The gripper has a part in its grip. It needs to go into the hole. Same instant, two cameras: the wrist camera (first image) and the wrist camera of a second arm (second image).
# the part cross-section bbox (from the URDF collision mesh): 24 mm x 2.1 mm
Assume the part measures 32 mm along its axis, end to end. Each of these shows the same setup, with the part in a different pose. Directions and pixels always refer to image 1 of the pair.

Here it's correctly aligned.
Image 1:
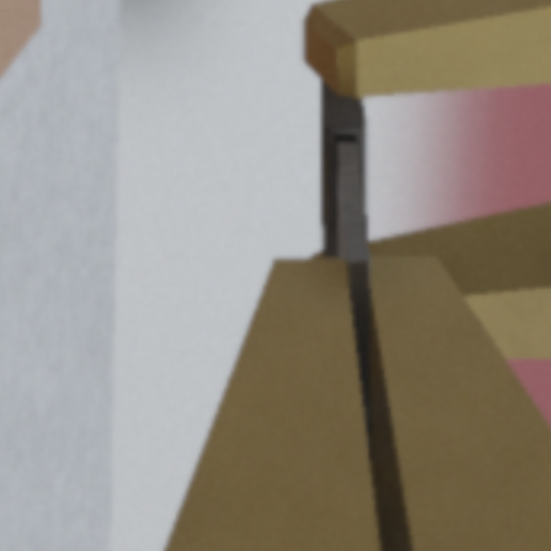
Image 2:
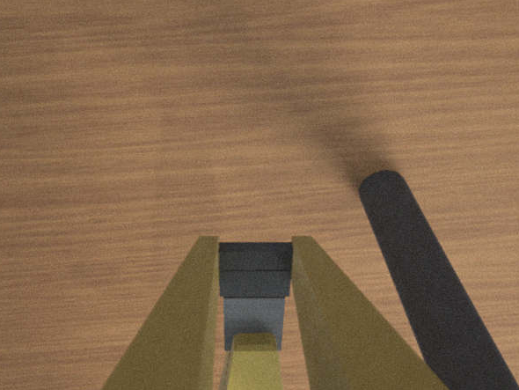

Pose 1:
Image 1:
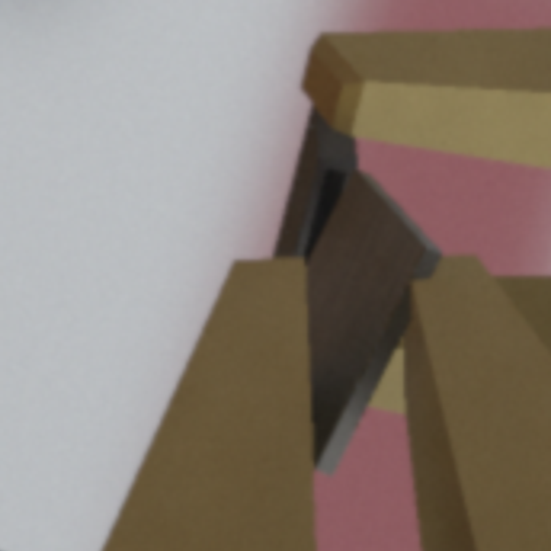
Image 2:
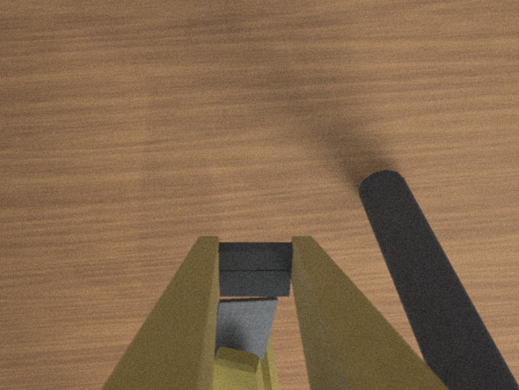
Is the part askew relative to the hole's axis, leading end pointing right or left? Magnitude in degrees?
Left, 10 degrees
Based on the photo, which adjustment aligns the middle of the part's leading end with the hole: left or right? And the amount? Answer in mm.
Left, 0.5 mm
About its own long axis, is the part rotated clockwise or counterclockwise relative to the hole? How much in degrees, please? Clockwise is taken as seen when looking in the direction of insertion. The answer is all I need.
Clockwise, 14 degrees
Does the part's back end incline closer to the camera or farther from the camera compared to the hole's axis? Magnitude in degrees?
Closer, 7 degrees
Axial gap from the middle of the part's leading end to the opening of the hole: 3.9 mm

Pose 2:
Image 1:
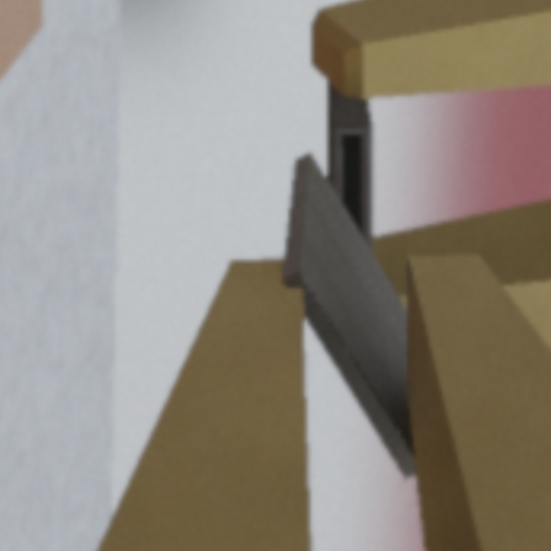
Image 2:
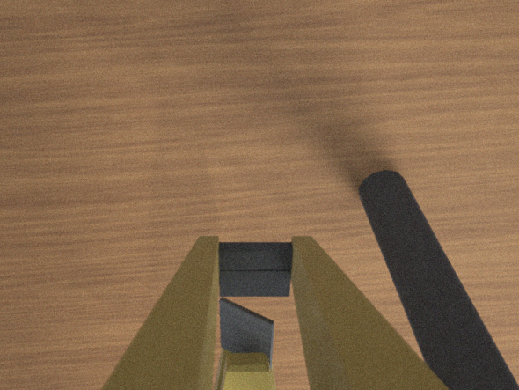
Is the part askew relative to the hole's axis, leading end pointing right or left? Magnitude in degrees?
Right, 3 degrees
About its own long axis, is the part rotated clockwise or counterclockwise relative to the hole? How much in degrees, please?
Counterclockwise, 29 degrees
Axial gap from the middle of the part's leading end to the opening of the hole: 10.2 mm

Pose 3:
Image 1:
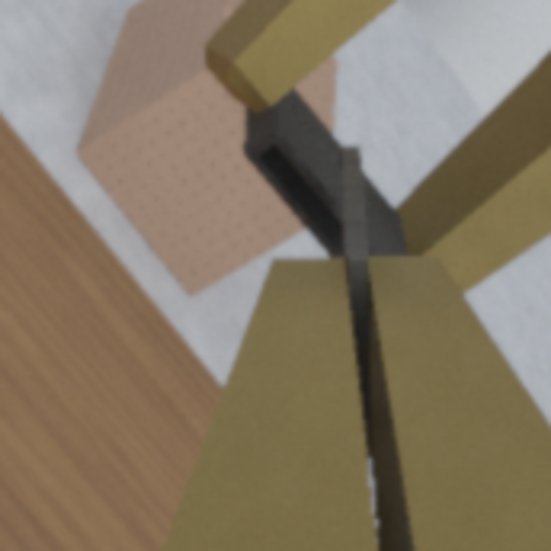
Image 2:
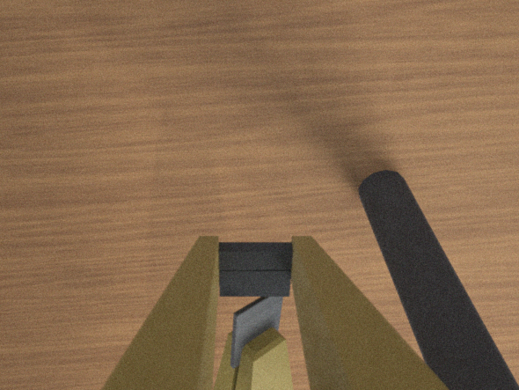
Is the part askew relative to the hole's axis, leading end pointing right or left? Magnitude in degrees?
Right, 1 degree
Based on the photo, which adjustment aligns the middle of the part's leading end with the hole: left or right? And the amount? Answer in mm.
Left, 2.1 mm
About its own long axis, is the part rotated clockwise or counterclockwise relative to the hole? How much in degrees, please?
Clockwise, 37 degrees
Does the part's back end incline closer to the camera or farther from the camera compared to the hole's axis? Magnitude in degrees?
Closer, 2 degrees
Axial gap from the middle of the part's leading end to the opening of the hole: 2.8 mm

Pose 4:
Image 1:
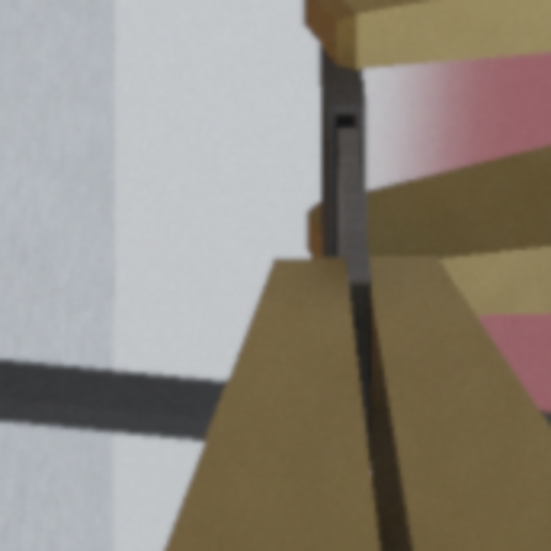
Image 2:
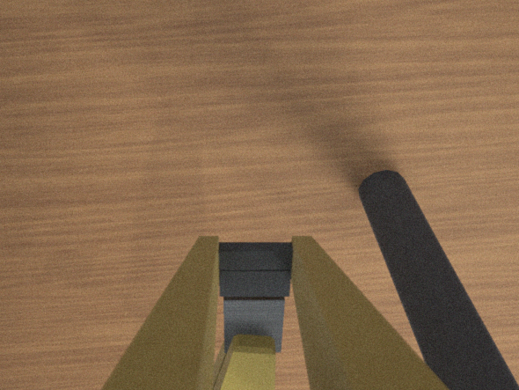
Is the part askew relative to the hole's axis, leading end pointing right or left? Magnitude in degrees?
0 degrees
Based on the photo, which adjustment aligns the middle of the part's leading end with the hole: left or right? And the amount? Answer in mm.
0.0 mm
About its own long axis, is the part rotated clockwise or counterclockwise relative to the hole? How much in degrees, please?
0 degrees
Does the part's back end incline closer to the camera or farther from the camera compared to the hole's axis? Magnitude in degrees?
0 degrees
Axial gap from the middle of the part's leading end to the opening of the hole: 3.3 mm
